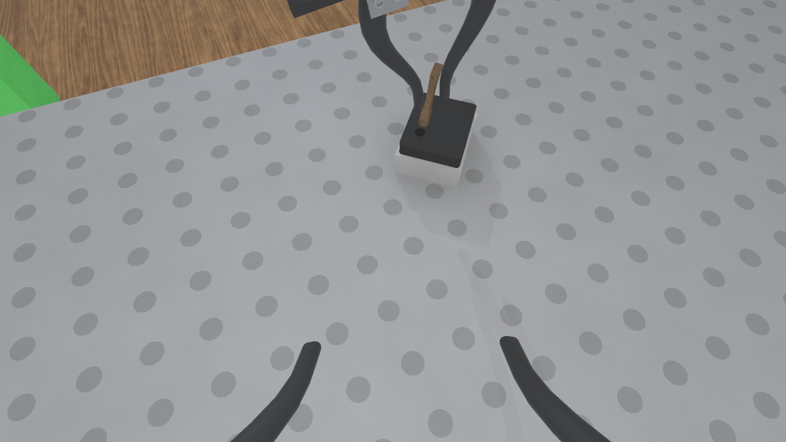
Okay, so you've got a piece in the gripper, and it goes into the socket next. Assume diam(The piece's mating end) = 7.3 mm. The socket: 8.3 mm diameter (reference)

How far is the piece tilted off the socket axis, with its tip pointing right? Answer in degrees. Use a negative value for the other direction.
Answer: -5
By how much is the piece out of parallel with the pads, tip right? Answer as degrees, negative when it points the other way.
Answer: -16
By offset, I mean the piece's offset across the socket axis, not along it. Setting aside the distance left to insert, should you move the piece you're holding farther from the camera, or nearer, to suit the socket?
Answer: Farther
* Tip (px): (423, 123)
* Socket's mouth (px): (420, 132)
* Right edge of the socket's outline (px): (425, 132)
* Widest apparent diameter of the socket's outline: 11 px
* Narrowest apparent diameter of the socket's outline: 8 px
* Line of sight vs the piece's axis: 45 degrees
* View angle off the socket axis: 43 degrees
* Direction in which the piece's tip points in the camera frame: [-0.11, 0.49, 0.86]
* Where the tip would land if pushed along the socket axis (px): (421, 136)
